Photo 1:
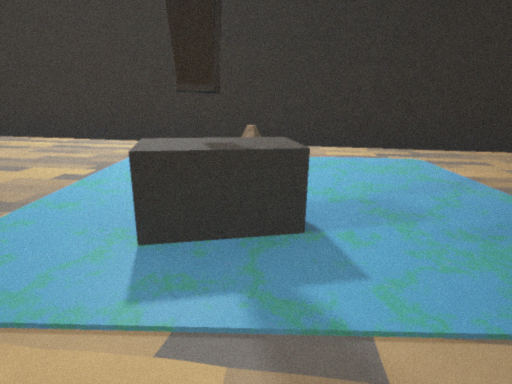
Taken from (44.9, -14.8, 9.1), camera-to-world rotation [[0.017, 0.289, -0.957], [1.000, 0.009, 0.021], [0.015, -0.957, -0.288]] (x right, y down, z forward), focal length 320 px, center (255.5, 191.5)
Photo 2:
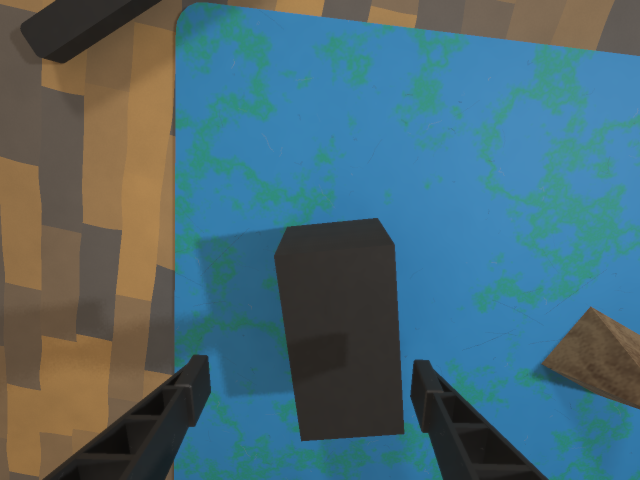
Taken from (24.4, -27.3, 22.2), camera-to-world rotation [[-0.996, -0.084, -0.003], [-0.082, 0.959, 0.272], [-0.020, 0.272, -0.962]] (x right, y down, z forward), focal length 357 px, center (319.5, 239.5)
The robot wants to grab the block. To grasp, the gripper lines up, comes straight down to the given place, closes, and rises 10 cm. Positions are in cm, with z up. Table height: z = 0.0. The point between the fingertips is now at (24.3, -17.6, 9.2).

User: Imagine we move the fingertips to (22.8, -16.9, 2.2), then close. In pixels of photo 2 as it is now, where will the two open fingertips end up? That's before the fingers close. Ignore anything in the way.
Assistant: (270, 315) and (408, 318)

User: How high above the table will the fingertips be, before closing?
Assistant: 2.2 cm

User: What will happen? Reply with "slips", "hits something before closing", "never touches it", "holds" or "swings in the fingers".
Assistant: holds

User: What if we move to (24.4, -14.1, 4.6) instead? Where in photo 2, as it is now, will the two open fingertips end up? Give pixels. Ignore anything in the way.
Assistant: (234, 376) and (382, 379)

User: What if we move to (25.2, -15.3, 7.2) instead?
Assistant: (205, 386) and (376, 390)

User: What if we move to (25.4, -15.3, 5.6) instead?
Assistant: (210, 366) and (368, 369)

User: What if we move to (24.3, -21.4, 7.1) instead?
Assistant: (224, 273) and (413, 276)

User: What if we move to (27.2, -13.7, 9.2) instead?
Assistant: (147, 443) and (334, 448)

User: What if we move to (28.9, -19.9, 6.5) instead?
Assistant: (132, 290) and (308, 293)

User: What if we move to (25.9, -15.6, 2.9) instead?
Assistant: (216, 333) and (356, 336)
